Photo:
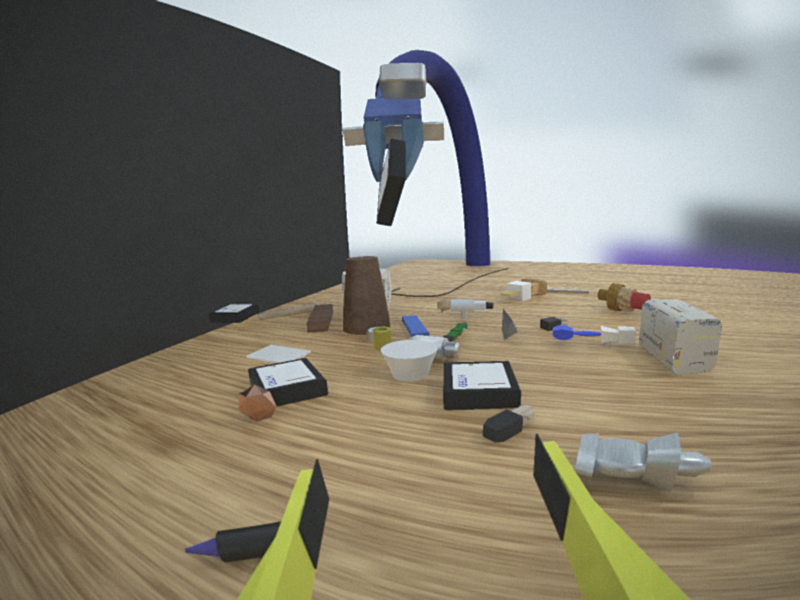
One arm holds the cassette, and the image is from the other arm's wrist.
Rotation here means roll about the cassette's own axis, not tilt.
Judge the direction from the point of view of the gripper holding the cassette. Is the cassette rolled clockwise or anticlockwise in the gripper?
Anticlockwise
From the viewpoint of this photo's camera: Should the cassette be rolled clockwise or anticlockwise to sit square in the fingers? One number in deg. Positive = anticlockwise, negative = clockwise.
17
